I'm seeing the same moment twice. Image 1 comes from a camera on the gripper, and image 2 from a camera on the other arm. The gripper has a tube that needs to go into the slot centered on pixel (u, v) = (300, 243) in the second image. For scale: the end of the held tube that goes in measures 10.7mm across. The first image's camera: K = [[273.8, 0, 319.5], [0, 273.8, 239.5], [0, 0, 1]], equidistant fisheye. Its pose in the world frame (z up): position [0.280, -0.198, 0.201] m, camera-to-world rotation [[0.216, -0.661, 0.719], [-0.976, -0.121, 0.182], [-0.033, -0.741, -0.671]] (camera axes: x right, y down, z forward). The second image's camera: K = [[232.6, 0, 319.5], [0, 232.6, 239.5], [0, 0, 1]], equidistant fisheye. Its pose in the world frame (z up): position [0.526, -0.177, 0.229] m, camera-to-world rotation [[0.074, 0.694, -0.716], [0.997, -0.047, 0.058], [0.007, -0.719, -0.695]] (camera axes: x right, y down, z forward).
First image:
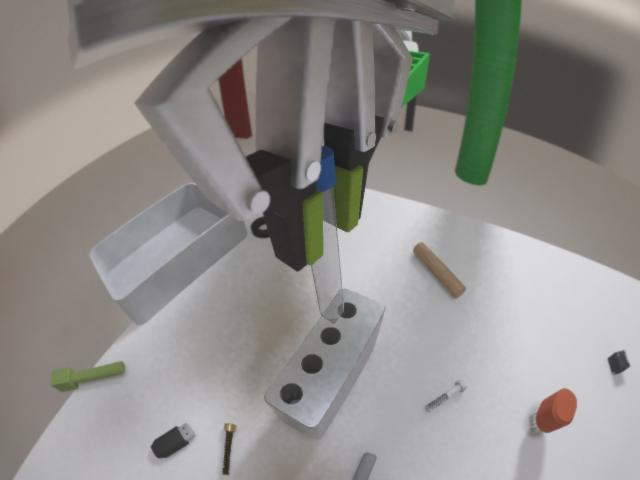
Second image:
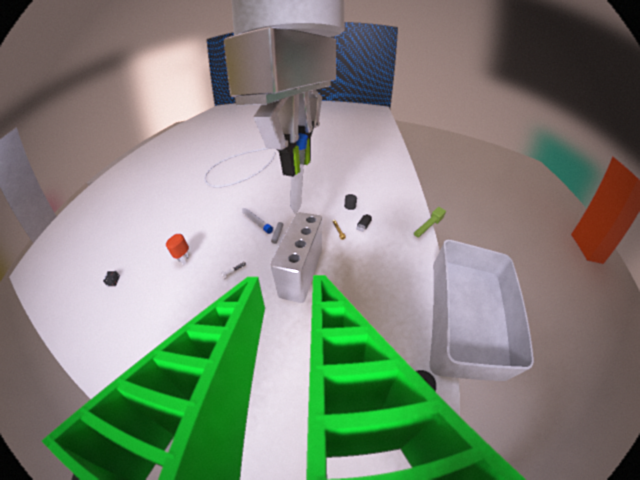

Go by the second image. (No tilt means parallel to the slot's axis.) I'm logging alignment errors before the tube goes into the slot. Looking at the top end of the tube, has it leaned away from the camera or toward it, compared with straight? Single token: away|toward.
toward
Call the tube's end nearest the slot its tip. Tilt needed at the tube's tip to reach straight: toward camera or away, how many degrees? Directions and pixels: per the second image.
Toward, 3°
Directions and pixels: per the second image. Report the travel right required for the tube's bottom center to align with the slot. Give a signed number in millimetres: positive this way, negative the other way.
2.9
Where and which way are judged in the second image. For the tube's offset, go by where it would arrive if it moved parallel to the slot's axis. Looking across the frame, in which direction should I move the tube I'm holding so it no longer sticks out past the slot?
To the right.
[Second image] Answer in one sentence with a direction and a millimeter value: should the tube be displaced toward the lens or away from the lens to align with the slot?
It should be displaced 9.7 mm toward the lens.
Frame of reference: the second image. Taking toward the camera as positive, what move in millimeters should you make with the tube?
9.7 mm
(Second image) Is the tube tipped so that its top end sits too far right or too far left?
right
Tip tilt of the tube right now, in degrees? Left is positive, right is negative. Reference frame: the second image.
+5°
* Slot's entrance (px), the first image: [330, 335]
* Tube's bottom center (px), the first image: [333, 321]
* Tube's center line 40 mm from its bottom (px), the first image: [324, 257]
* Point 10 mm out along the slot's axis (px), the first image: [330, 327]
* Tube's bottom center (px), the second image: [295, 212]
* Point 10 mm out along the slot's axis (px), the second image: [299, 236]
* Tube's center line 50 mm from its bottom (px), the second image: [297, 167]
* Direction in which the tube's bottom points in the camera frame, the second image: [-0.10, 0.69, 0.72]
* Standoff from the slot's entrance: 33.2 mm
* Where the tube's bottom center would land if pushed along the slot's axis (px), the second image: [297, 237]
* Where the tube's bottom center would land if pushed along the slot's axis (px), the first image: [333, 351]
